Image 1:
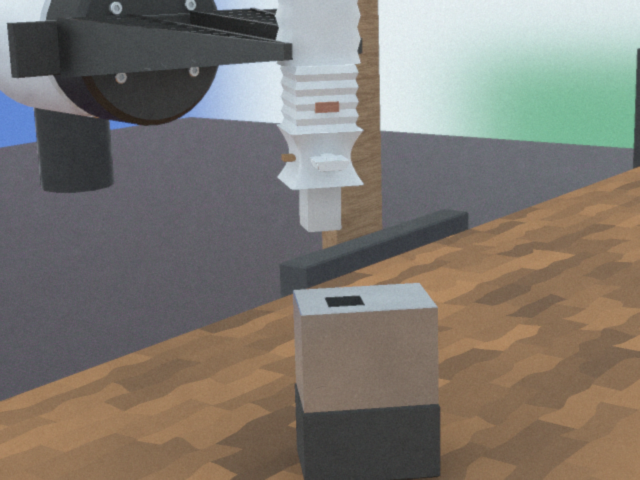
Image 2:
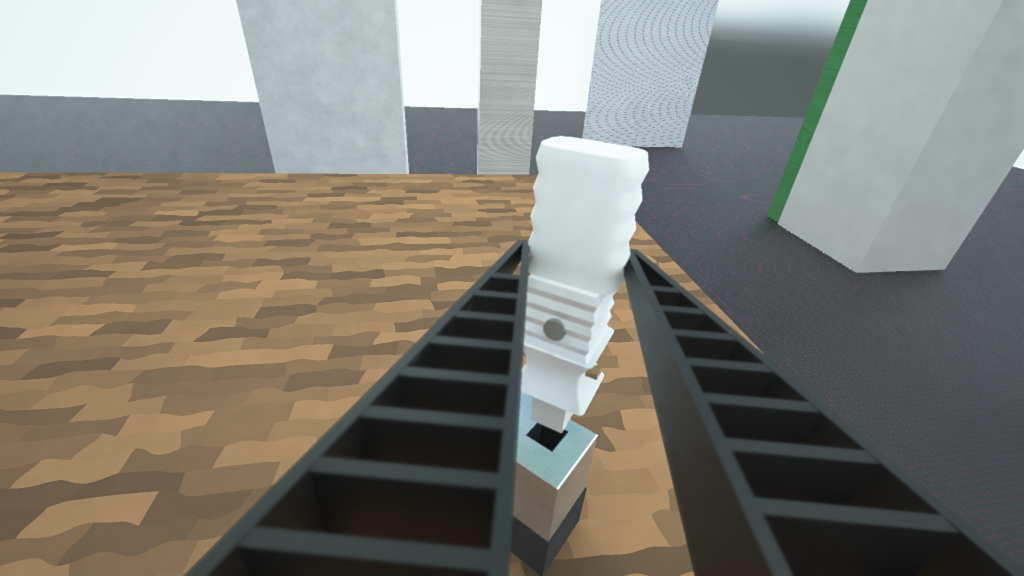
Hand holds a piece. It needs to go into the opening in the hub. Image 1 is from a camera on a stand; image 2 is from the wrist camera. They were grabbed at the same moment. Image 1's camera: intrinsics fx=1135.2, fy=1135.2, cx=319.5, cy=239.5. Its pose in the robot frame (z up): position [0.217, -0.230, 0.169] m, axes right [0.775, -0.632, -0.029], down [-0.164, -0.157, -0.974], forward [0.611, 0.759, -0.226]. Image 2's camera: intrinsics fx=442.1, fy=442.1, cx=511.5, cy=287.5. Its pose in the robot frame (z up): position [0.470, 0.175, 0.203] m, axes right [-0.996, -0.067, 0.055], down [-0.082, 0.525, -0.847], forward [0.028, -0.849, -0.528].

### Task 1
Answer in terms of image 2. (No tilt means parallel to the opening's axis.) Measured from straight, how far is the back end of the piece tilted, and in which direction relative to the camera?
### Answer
2°, away from the camera
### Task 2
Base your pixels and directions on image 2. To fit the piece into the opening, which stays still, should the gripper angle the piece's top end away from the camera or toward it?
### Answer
Angle the top end 2 degrees toward the camera.
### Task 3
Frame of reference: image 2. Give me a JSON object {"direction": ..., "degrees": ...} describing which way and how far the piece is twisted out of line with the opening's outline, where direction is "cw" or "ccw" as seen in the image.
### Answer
{"direction": "ccw", "degrees": 9}
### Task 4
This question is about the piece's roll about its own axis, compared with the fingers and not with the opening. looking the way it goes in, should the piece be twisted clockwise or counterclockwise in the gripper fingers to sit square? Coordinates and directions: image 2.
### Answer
counterclockwise
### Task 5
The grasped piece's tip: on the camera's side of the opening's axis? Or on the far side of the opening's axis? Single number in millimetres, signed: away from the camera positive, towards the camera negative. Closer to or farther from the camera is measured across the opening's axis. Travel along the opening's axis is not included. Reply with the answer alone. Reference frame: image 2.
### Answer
-12
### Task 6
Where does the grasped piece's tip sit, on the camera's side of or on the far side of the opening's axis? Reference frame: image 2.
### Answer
Camera's side
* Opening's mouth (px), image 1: (344, 301)
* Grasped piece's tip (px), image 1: (320, 227)
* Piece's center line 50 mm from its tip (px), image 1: (318, 81)
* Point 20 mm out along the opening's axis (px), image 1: (343, 244)
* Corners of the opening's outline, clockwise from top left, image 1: (324, 297), (359, 295), (365, 305), (328, 307)
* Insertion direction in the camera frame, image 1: [0.03, 0.97, 0.23]
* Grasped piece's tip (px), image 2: (552, 415)
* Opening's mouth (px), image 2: (547, 433)
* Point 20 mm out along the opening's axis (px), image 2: (552, 397)
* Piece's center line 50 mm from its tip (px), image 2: (571, 291)
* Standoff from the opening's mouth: 24 mm
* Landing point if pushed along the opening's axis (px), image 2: (546, 460)
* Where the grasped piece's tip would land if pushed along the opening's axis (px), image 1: (322, 293)
